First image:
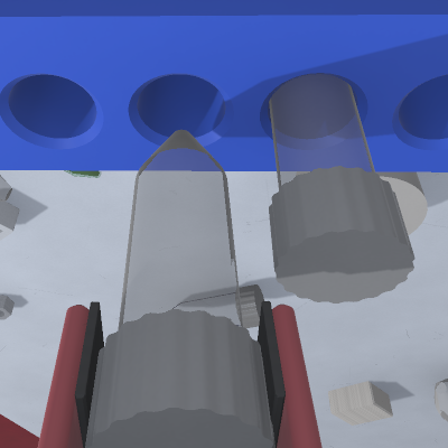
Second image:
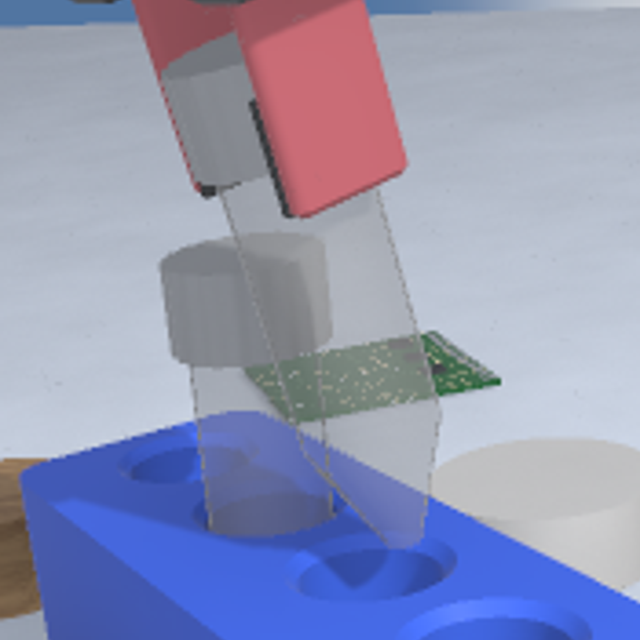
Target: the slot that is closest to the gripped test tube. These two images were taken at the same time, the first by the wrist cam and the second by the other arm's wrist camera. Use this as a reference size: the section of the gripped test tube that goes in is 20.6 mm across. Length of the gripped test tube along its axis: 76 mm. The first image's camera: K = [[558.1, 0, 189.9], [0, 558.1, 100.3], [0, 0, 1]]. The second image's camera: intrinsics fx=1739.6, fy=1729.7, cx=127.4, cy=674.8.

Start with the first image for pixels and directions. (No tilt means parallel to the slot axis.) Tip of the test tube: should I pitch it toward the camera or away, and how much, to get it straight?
Toward, 11°

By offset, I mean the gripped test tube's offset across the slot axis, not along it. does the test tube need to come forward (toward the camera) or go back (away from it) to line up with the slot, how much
forward, 6 mm

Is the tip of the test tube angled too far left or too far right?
Too far left

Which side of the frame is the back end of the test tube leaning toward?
Right

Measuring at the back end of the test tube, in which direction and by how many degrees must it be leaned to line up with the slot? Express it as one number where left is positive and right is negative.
+2°
